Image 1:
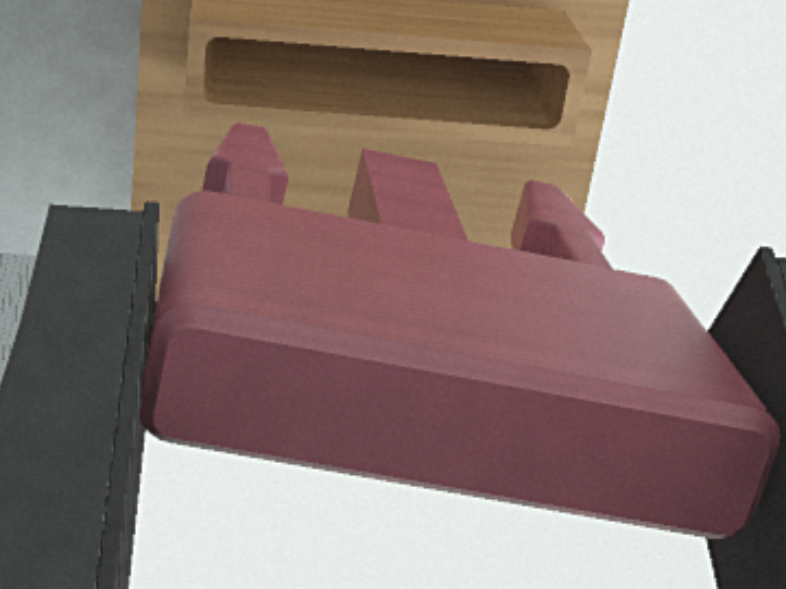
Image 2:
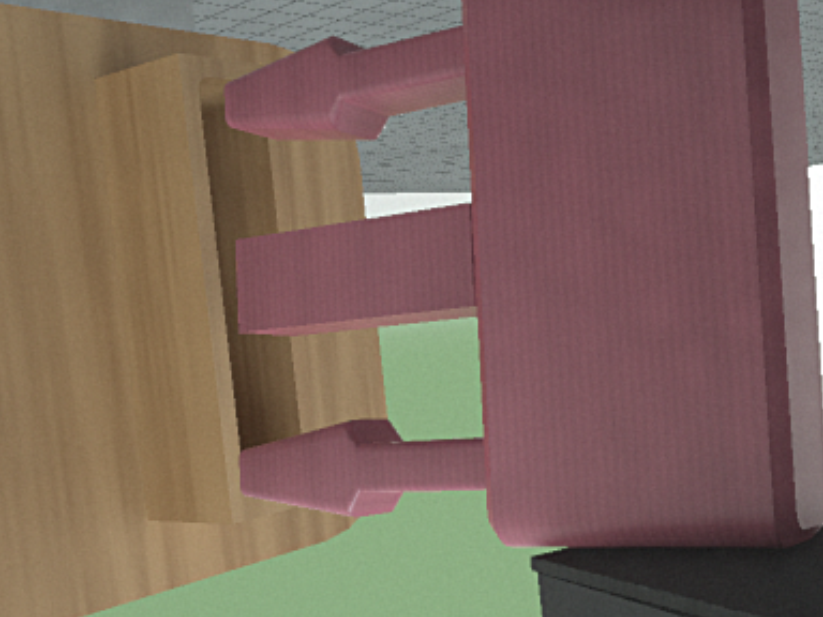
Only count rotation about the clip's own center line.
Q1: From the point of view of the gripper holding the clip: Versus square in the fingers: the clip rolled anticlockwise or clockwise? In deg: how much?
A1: 7° clockwise
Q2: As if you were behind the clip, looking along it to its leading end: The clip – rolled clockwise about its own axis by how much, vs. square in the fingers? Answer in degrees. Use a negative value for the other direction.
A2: +7
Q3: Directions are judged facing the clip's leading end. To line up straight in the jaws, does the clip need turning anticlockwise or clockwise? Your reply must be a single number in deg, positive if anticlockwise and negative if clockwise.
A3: -7
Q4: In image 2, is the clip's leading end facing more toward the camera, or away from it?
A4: Away
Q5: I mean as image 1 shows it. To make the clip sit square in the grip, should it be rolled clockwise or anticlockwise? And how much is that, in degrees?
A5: 7° anticlockwise
